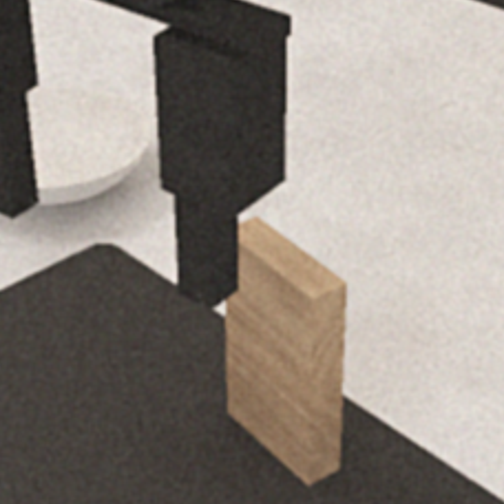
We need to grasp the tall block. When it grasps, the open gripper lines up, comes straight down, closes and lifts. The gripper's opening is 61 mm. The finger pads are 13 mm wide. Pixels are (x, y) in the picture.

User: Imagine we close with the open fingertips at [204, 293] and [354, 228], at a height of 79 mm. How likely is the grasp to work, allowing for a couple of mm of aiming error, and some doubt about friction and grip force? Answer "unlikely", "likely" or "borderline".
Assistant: borderline
